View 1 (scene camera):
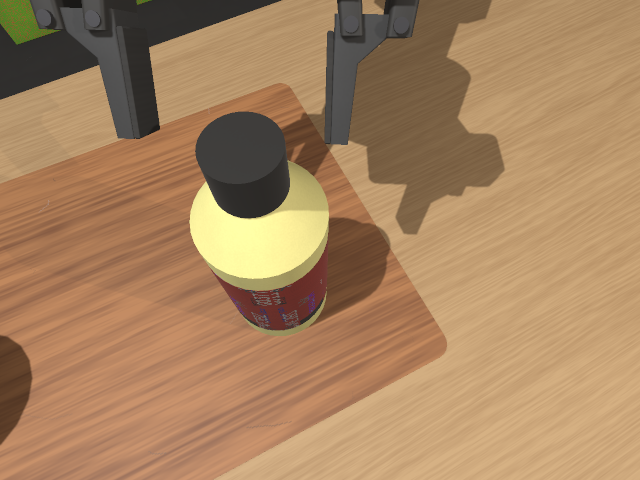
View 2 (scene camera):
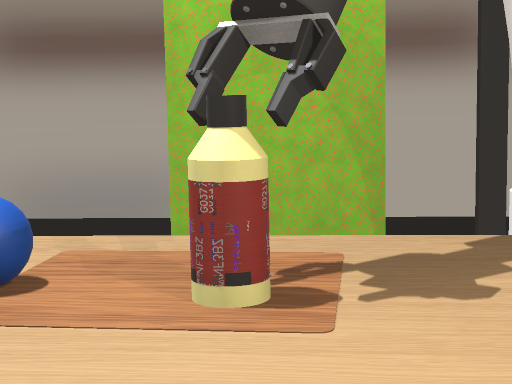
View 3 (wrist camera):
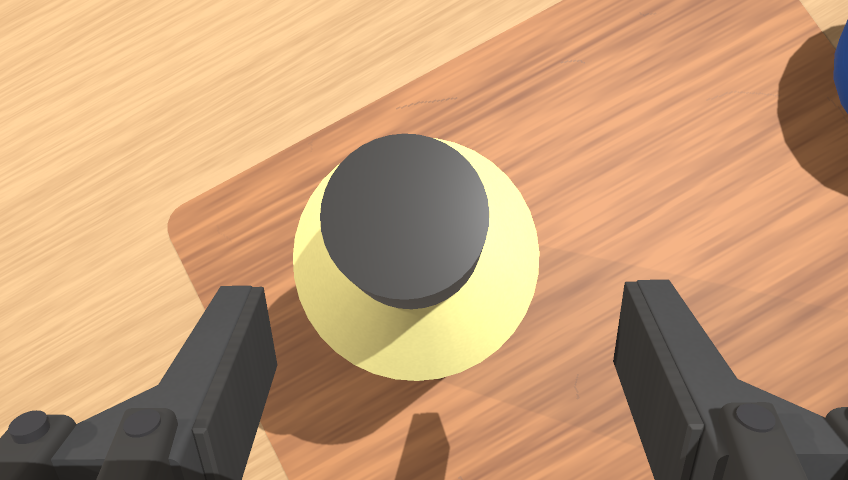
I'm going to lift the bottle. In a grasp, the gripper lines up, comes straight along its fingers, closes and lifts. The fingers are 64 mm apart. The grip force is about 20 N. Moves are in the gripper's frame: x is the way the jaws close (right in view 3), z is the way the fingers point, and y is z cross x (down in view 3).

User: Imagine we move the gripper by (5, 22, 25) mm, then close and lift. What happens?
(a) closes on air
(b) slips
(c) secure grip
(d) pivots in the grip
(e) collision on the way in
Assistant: e

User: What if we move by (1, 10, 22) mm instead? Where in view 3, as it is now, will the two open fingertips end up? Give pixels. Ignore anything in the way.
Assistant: (304, 302) and (593, 298)

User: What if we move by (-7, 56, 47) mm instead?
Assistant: (308, 382) and (530, 380)

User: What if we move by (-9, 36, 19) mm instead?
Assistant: (272, 397) and (541, 395)

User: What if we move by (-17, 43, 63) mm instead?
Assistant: (279, 314) and (491, 311)
